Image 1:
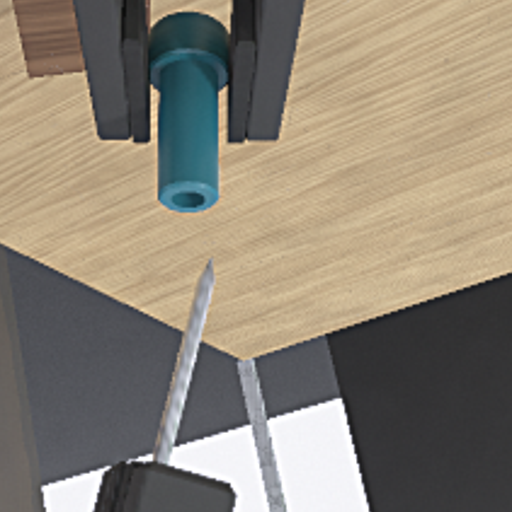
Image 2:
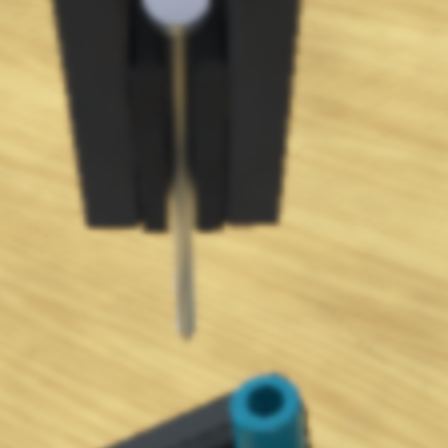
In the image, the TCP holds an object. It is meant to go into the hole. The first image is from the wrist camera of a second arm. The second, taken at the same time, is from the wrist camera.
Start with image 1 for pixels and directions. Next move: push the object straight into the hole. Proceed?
Not yet. Swing the object's tail end 14 deg right, pivoting on its leading end. Shift the object 3.0 mm left and 6.7 mm away from the camera. Then slide it straight in.
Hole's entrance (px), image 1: (188, 199)
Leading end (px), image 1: (212, 257)
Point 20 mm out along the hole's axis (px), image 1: (187, 347)
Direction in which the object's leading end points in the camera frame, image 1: [0.23, -0.96, 0.17]
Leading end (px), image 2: (186, 342)
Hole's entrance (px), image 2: (265, 401)
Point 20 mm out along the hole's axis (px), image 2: (248, 275)
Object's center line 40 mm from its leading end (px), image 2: (179, 85)
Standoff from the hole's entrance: 10.9 mm
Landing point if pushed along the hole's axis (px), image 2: (200, 406)
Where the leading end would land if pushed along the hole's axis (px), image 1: (211, 173)
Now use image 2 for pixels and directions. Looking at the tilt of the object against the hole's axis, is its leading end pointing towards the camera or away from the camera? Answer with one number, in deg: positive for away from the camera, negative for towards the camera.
13
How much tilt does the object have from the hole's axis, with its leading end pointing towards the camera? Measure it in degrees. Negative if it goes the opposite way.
-13
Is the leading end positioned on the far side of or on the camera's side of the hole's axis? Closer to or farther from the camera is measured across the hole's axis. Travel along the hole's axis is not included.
Far side
